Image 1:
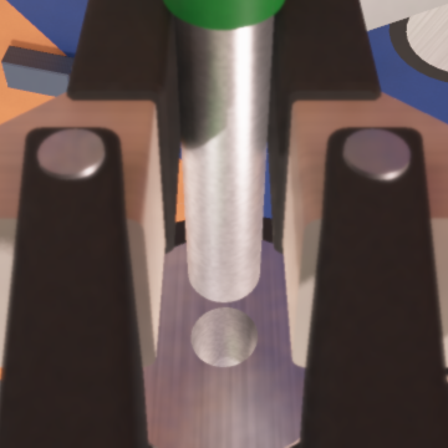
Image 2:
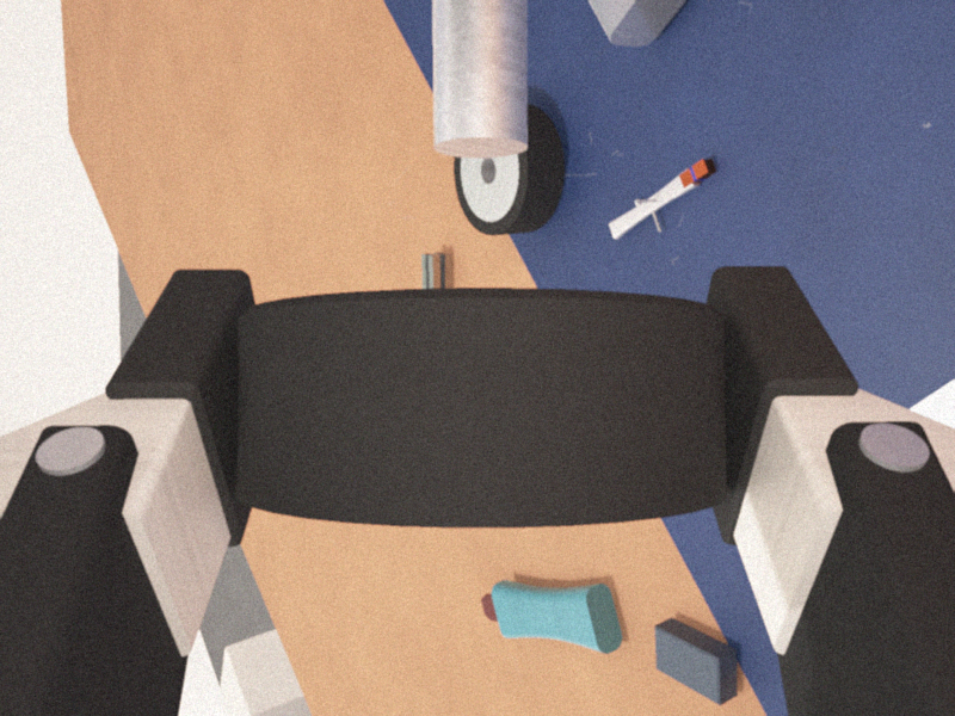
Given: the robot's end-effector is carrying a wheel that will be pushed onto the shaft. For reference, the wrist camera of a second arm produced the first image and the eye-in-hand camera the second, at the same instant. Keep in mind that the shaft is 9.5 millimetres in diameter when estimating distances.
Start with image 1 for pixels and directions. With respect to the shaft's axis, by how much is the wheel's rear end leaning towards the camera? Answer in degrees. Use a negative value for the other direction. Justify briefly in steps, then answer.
Leading end at [224, 336]
10 mm back along its center line: [227, 372]
If it were straight, that would be at [224, 368]
The difference has a component of 3.7 px closer to the camera
At about 6.17 px/mm, that's 3.7 / 6.17 = 0.6 mm
Its rear end leans asin(0.6 / 10) = 3° that way, so its leading end points farther from the camera
Final answer: 3

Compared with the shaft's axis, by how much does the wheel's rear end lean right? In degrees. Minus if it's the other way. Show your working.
Leading end at [224, 336]
10 mm back along its center line: [227, 372]
If it were straight, that would be at [224, 368]
The difference has a component of 3.5 px right
At about 6.49 px/mm, that's 3.5 / 6.49 = 0.5 mm
Its rear end leans asin(0.5 / 10) = 3° that way, so its leading end points left
Final answer: 3
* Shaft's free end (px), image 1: [224, 270]
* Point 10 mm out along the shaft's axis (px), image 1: [224, 310]
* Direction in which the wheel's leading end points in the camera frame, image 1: [-0.05, -0.76, -0.64]
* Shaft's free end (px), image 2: [480, 148]
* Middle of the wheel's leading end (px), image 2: [481, 316]
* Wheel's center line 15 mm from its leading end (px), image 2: [481, 463]
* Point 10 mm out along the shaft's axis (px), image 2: [481, 247]
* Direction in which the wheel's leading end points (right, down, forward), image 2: [0.00, -1.00, 0.04]
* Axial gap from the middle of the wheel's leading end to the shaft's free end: 17.1 mm
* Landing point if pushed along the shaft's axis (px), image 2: [480, 147]
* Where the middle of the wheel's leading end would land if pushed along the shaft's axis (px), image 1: [224, 270]
